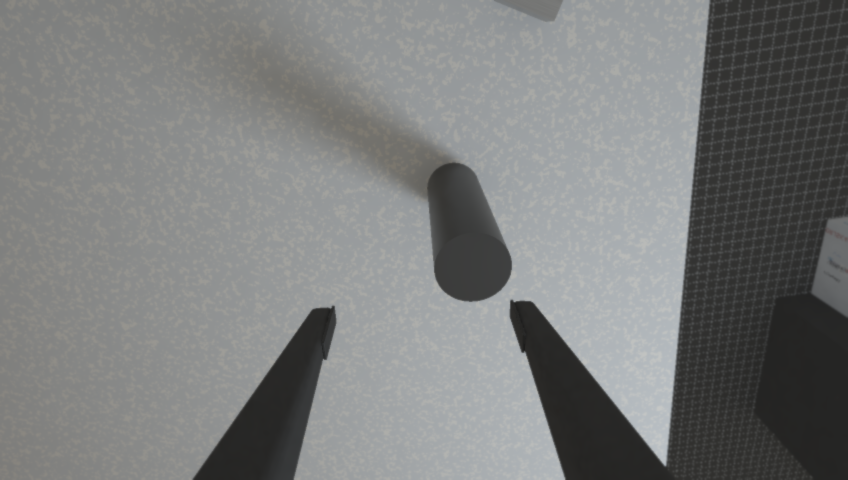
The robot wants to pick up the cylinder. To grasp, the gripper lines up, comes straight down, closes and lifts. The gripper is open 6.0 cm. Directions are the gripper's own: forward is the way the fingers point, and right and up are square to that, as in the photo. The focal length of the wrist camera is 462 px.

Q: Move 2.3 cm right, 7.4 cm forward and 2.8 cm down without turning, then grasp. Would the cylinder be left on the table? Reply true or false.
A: true
